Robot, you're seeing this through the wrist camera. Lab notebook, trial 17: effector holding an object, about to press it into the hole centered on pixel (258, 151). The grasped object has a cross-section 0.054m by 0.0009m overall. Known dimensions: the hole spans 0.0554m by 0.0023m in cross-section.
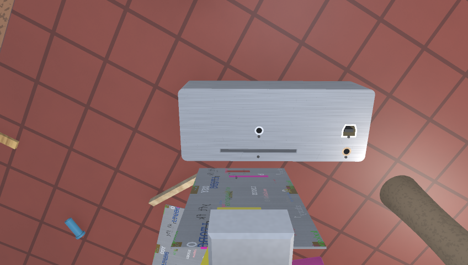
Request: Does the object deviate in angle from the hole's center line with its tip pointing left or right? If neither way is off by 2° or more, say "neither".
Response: neither

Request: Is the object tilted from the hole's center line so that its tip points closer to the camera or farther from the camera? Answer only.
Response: Farther
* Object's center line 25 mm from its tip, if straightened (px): x=242, y=188
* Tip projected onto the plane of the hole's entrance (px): x=240, y=151
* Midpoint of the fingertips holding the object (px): x=238, y=215
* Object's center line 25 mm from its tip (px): x=242, y=183

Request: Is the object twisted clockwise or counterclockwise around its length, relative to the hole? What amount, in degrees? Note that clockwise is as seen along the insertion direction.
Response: 0°

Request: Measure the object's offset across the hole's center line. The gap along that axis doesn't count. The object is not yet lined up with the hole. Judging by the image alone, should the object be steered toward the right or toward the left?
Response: Toward the right

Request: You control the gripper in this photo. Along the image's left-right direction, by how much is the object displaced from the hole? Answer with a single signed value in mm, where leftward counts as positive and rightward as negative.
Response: +12.8 mm
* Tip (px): x=241, y=168
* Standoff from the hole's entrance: 28.4 mm
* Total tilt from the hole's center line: 7°
